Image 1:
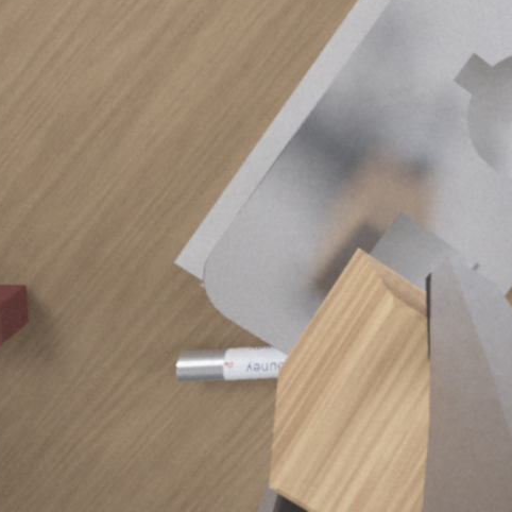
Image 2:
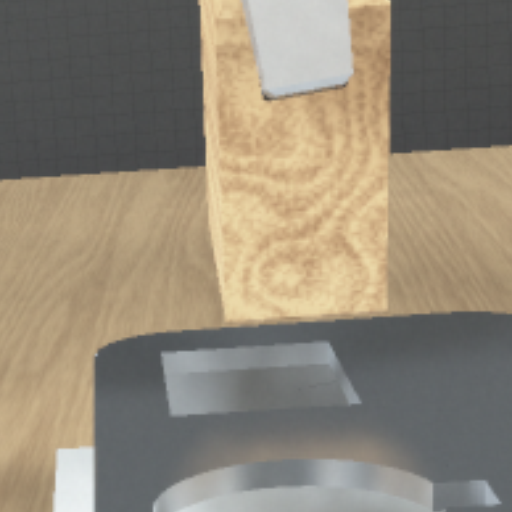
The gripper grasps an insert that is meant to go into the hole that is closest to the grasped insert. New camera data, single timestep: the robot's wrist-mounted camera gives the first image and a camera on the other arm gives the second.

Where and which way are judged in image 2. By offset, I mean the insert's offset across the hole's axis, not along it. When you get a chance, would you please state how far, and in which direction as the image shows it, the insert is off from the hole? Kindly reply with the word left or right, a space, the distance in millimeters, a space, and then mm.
right 7.5 mm

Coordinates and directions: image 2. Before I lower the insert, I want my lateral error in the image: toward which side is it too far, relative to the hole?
The right.

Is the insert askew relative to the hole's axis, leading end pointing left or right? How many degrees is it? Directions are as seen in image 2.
1° left

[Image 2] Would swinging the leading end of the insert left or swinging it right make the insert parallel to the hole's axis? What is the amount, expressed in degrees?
1° right

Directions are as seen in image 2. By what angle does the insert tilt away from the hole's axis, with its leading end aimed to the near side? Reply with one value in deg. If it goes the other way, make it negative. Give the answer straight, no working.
-17

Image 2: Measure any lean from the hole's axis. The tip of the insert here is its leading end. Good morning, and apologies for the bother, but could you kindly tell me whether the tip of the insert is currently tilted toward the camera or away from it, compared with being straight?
Away

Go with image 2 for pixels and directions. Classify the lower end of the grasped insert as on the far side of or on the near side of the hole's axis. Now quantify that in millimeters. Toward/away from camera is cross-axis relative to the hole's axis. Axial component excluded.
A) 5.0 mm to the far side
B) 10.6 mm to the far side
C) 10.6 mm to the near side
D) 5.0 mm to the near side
B

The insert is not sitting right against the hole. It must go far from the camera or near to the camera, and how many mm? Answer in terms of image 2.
Near to the camera, by 10.6 mm.
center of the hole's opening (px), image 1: (401, 291)
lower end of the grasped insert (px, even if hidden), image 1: (358, 331)
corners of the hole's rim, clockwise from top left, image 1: (400, 211), (480, 265), (401, 368), (321, 317)
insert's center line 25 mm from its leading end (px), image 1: (369, 363)
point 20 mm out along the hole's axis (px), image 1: (402, 326)
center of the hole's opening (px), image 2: (254, 376)
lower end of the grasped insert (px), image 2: (292, 268)
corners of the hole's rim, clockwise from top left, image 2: (161, 352), (328, 341), (361, 403), (170, 416)
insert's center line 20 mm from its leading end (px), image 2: (290, 166)
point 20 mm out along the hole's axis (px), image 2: (248, 265)
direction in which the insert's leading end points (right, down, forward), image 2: [0.12, 0.86, 0.50]
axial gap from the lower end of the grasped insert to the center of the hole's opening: 16.8 mm
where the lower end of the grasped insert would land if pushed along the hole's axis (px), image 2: (296, 359)
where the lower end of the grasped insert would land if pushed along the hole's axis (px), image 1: (361, 301)

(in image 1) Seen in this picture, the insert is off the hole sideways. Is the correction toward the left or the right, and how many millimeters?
Toward the right, 12.6 mm

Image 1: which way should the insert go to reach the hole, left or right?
right
